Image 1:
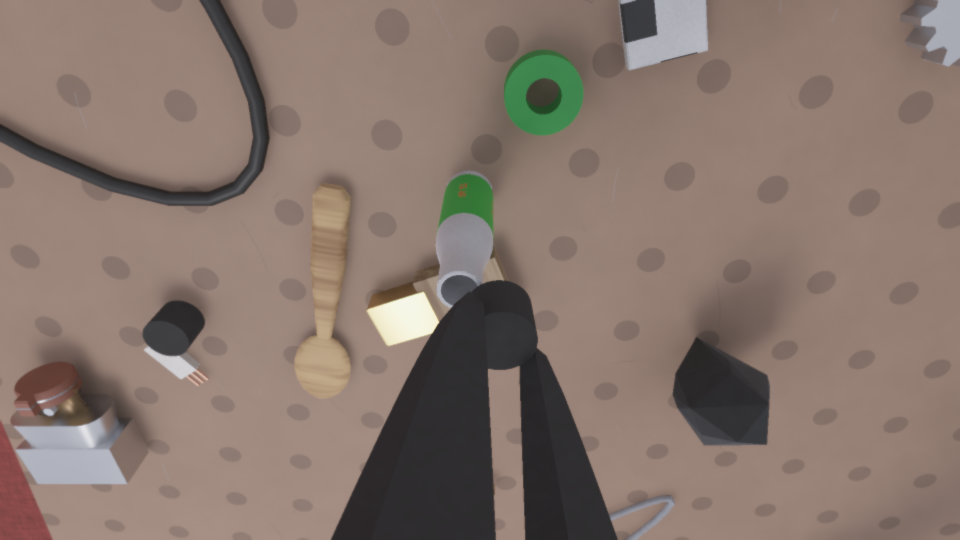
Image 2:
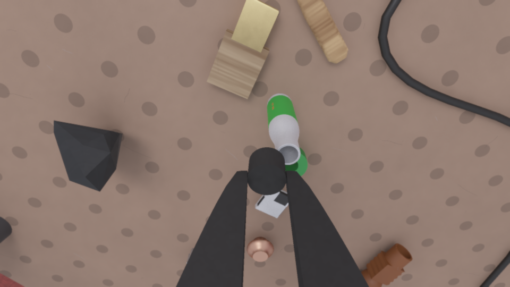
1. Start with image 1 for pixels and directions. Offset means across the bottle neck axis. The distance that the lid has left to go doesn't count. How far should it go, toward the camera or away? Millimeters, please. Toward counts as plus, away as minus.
+5 mm
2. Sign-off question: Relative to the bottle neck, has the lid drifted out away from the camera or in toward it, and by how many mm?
Out away from the camera, 5 mm
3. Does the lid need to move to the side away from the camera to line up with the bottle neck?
No
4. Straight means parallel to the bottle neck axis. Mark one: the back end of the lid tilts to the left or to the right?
right
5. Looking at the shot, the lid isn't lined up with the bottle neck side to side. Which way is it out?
Right
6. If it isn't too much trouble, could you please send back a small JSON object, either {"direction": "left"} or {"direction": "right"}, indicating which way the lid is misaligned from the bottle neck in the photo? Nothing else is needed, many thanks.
{"direction": "right"}
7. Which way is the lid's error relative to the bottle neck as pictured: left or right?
Right
